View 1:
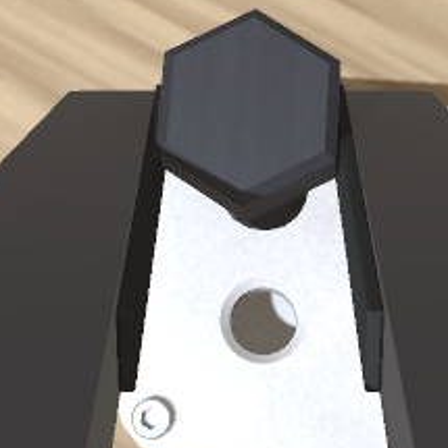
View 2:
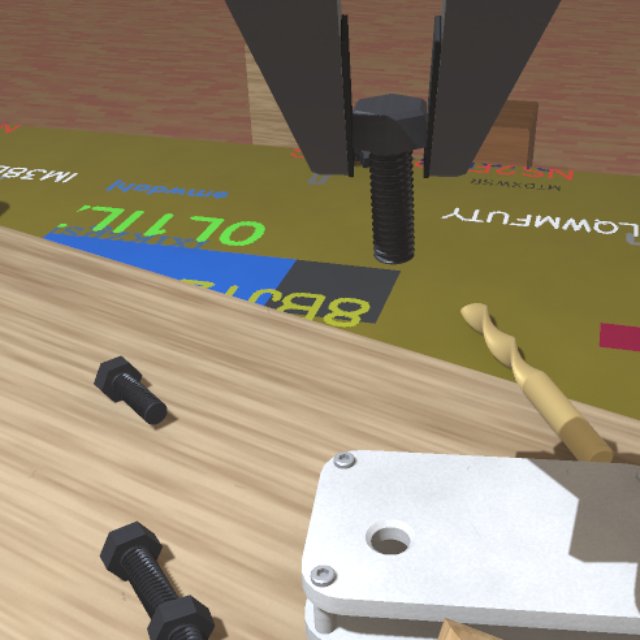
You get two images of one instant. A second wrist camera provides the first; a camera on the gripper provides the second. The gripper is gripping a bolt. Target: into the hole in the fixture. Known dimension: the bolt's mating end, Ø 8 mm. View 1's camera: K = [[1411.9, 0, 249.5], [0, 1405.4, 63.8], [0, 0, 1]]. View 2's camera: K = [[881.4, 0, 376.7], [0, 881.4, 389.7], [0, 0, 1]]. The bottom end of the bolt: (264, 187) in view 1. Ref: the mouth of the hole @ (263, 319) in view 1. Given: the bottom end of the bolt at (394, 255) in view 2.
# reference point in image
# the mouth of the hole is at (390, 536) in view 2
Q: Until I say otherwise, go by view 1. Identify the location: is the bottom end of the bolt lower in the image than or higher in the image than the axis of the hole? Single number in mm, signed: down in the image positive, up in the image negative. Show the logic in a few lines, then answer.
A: Bottom at (264, 187), hole at (263, 319)
Gap along the axis ≈ 69.6 mm
Pushed straight in, it lands at (265, 294)
Its miss has a component of 25.7 px up in the image
Scale that way ≈ 7.42 px/mm
Offset = 25.7 / 7.42 = 3.5 mm
Final answer: -3.5
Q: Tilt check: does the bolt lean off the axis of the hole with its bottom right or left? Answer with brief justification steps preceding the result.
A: Bottom at (264, 187)
20 mm back along its center line: (254, 132)
If it were straight, that would be at (264, 132)
The difference has a component of 10.6 px left
At about 13.37 px/mm, that's 10.6 / 13.37 = 0.8 mm
Its top leans asin(0.8 / 20) = 2° that way, so its bottom points right
Final answer: right
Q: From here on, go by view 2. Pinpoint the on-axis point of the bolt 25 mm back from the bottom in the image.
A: (389, 124)
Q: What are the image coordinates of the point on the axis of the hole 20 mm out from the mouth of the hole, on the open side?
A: (391, 470)
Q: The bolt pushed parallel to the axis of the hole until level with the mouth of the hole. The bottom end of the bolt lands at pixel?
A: (391, 526)
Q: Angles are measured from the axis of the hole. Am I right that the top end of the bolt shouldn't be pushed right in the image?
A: No
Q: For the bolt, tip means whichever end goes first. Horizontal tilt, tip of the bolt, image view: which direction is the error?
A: Right
